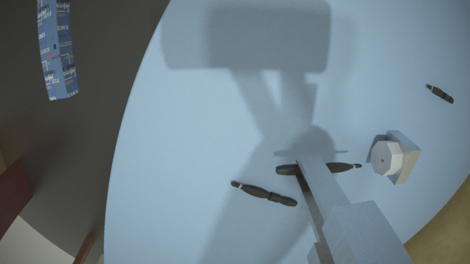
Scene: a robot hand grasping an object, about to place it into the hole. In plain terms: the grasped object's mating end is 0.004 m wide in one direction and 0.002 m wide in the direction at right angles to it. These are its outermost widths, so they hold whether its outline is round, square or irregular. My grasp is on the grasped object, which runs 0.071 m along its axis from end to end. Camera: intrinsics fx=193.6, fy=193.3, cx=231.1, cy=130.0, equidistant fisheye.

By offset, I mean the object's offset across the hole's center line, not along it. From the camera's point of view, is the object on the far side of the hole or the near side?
The near side

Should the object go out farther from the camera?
Yes

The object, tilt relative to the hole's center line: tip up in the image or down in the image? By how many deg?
0 deg

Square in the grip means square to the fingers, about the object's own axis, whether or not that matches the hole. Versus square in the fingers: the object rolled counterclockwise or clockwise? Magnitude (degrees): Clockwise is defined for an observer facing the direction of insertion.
Can't tell exactly from this view: probably between 43 deg clockwise and 36 deg counterclockwise. A closer look or another angle would help.

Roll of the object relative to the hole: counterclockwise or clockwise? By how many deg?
Hard to tell from this view: somewhere between 44 deg clockwise and 35 deg counterclockwise. A closer look or another angle would help.

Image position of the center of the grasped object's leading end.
x=361, y=165

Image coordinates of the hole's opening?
x=382, y=160

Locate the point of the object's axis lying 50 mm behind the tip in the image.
x=304, y=169

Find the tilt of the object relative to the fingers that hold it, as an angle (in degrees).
90 deg

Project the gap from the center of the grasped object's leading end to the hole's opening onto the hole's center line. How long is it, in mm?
27 mm

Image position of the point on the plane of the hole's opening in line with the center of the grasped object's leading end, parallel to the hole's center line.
x=384, y=163

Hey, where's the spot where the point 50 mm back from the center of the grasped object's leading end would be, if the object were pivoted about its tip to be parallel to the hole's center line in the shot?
x=304, y=169

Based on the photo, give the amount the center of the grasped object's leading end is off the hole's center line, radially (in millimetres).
4 mm
